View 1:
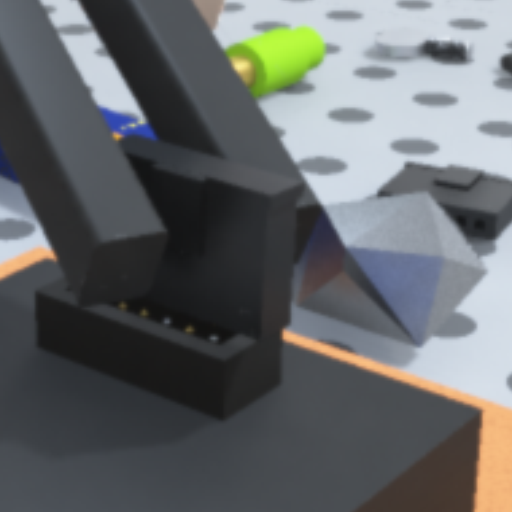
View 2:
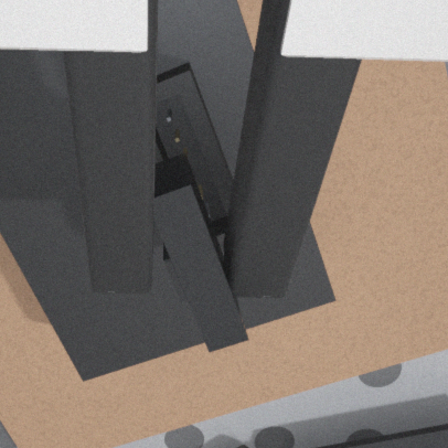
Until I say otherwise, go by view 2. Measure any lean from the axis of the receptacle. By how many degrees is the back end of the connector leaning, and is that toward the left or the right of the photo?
2°, toward the right.

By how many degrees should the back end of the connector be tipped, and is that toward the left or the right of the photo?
2°, toward the left.

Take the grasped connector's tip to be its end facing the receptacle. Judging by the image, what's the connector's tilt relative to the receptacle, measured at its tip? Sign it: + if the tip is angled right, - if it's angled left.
-2°

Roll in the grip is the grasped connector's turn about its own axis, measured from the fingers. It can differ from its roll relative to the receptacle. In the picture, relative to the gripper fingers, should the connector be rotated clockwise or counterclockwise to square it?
It should be rotated clockwise.

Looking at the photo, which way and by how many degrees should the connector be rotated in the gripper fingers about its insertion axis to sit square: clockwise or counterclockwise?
clockwise, 22°

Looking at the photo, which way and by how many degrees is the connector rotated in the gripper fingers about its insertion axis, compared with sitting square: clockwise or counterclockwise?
counterclockwise, 22°

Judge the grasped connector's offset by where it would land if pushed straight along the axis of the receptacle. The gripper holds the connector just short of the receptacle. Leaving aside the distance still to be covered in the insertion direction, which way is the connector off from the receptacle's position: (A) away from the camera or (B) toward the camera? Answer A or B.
A

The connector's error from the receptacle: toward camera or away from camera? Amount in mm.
Away from camera, 9.3 mm.

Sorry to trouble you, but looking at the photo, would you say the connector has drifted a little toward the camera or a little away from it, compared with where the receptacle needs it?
away
